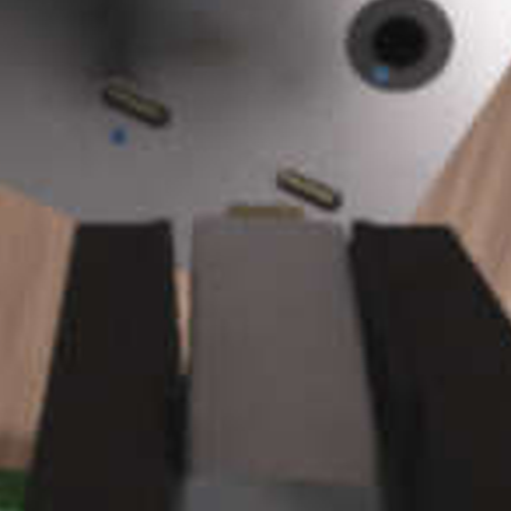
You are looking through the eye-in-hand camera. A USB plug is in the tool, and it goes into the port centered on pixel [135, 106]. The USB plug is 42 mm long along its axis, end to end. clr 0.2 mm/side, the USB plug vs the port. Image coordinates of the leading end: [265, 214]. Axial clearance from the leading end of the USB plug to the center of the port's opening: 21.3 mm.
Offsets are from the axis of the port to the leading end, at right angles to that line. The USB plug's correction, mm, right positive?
-12 mm
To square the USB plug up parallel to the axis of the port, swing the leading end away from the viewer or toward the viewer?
away
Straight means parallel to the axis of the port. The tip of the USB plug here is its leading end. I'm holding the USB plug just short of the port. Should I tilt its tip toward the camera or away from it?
Away from the camera.
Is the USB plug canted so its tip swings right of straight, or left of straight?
Right
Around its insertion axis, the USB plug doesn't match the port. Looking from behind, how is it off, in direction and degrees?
Counter-clockwise by 28°
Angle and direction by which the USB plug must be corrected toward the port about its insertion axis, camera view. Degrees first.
28° clockwise
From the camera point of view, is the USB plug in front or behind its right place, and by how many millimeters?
Behind, 5 mm
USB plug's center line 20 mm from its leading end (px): [271, 335]
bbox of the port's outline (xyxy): [101, 83, 170, 128]
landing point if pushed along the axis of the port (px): [245, 128]
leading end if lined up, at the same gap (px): [140, 189]
